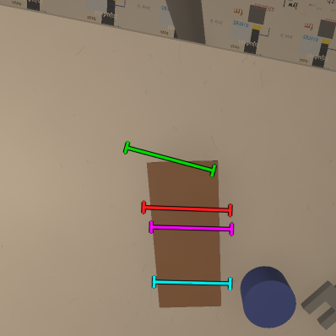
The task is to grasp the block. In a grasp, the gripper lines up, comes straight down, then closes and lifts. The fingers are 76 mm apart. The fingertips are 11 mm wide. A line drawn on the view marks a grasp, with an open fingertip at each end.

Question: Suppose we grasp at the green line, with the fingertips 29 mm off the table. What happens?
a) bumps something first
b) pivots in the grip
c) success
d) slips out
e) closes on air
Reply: a
